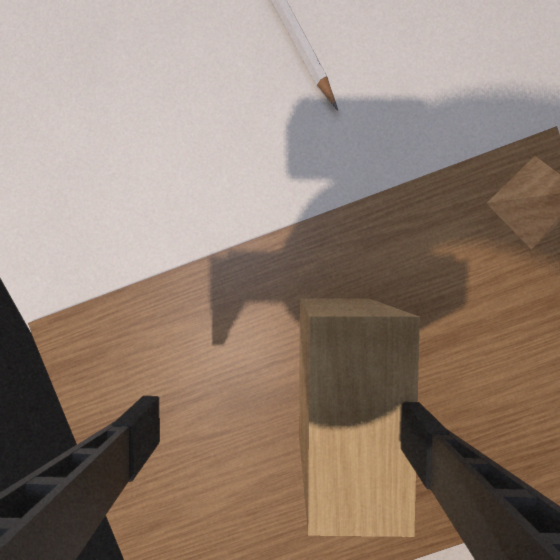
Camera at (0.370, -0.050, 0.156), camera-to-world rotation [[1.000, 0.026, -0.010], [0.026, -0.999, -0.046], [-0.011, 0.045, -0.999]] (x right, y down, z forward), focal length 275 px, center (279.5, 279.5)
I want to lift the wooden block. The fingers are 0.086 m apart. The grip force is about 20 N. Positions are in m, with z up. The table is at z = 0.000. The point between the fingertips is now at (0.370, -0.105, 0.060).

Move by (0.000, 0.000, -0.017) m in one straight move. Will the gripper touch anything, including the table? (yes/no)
yes
